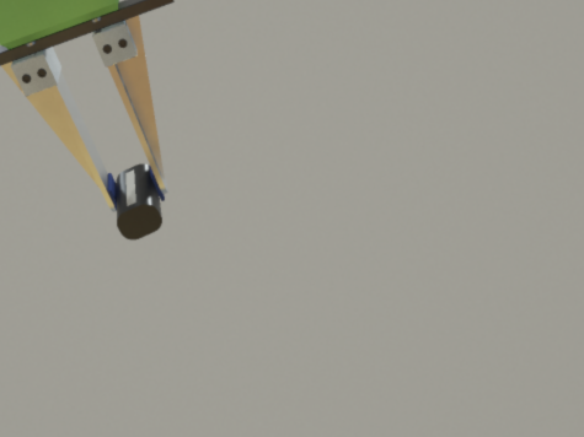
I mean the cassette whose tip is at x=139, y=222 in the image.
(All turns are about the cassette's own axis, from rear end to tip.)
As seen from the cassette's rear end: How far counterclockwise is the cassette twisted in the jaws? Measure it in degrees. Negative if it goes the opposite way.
-5
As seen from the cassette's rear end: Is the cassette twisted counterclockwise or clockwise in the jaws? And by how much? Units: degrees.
clockwise, 5 degrees
